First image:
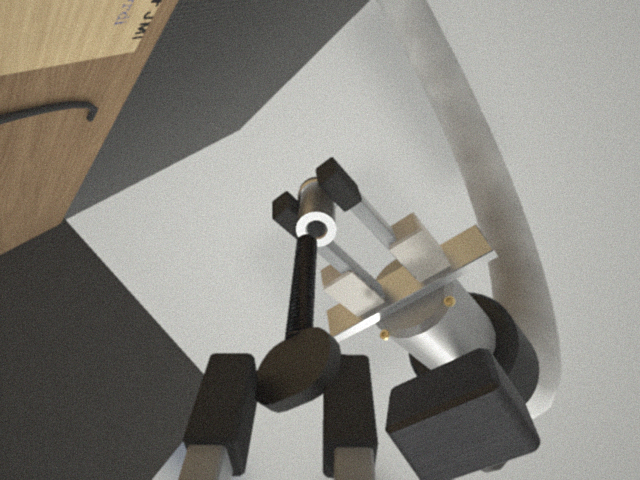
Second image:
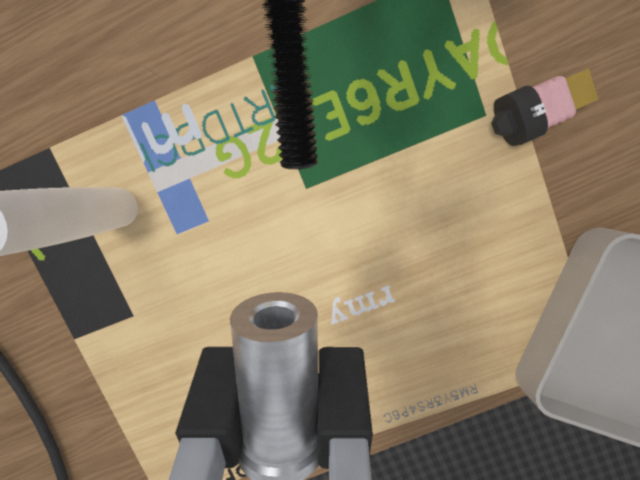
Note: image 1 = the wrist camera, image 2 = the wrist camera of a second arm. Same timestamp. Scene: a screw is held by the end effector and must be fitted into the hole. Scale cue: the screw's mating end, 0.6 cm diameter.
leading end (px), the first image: (307, 241)
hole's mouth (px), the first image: (316, 229)
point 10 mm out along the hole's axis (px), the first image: (315, 245)
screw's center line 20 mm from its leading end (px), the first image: (302, 294)
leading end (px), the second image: (299, 164)
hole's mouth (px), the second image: (274, 314)
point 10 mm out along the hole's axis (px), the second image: (270, 256)
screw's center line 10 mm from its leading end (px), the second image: (292, 94)
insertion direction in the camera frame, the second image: [0.00, 0.92, 0.38]
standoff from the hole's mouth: 22 mm
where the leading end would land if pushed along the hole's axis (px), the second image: (302, 288)
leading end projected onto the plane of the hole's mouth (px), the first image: (310, 206)
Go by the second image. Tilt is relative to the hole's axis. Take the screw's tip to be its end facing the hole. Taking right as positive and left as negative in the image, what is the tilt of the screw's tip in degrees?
4°
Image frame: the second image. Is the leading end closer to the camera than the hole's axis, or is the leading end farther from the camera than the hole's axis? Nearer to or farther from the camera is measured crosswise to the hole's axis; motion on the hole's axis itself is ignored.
farther
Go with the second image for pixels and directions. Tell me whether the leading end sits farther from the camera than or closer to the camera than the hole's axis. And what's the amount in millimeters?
8 mm farther
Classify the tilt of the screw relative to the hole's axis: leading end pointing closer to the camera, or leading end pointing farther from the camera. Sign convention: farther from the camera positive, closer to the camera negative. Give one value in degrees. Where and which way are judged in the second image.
4
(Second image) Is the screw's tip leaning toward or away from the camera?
It's leaning away from the camera.
